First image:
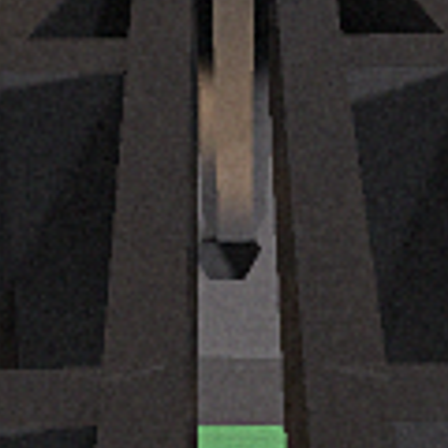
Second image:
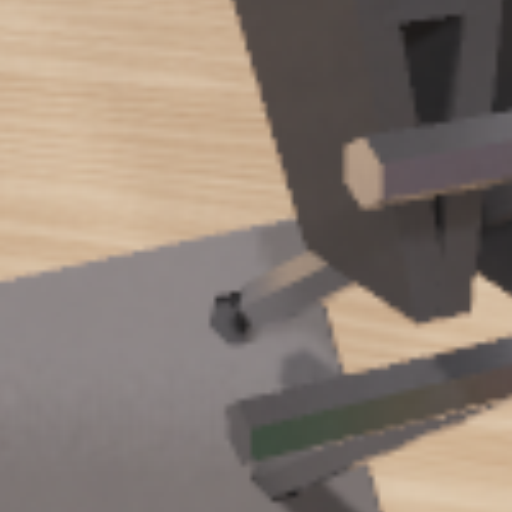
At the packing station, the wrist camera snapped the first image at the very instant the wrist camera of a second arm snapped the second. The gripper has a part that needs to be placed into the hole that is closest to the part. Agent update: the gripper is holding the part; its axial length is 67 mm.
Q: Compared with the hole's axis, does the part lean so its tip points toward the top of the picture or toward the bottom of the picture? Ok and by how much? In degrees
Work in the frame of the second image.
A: down, 0.5°
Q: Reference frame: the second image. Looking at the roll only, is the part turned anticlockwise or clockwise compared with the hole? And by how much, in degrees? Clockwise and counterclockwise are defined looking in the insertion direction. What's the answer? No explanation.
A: 0.0°
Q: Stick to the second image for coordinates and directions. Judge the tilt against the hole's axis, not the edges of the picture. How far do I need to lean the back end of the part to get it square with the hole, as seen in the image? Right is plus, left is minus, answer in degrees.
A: -6.7°
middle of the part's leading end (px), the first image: [234, 215]
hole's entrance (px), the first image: [226, 248]
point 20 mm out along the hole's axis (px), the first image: [256, 154]
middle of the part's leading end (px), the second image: [261, 304]
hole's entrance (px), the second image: [237, 318]
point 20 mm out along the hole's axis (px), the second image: [303, 274]
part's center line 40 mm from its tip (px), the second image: [472, 203]
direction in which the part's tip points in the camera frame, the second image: [-0.45, 0.15, 0.88]
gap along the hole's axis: 7.2 mm
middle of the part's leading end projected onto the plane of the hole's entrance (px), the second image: [238, 319]
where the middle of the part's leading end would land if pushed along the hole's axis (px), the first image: [224, 246]
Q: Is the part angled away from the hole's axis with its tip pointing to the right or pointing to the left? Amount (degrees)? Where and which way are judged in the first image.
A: right, 6.7°
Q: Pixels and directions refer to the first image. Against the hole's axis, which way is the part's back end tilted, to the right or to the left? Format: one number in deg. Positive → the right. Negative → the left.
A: -6.7
